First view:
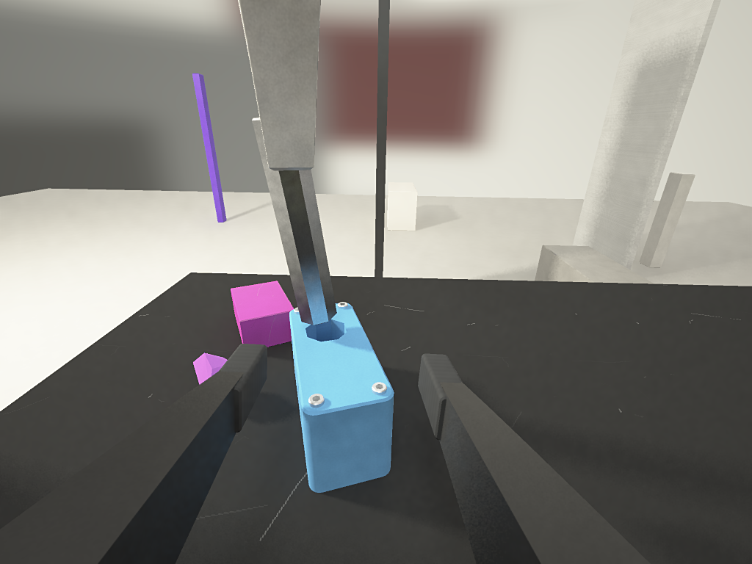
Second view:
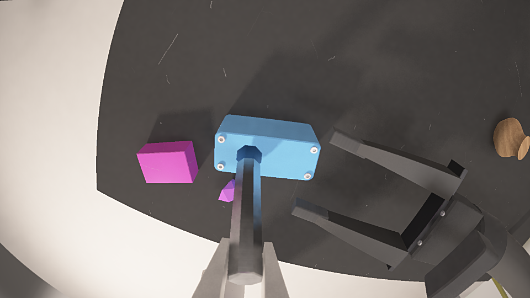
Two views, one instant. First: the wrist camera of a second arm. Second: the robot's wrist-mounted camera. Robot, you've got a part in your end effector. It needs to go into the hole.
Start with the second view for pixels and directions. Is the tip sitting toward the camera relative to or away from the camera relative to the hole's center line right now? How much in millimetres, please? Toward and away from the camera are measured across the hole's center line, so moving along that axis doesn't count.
away, 3.4 mm

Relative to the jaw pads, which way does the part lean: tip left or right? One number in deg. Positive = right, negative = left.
-3

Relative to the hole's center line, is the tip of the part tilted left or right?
left

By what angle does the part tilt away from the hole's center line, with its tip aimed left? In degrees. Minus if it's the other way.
4

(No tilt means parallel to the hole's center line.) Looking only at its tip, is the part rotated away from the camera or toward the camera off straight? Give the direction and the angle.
Toward the camera, 7°

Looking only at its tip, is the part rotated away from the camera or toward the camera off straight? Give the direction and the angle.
Toward the camera, 7°
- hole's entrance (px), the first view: (326, 329)
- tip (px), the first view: (318, 314)
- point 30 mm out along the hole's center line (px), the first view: (323, 274)
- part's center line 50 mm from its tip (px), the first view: (297, 214)
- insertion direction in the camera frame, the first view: [-0.02, 0.92, 0.40]
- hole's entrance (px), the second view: (249, 156)
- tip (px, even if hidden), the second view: (248, 166)
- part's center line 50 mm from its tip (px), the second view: (246, 220)
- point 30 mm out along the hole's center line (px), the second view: (245, 178)
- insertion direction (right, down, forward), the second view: [0.00, -0.46, 0.89]
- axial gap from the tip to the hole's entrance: 9.3 mm
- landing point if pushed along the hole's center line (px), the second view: (249, 160)
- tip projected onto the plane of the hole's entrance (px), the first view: (319, 331)
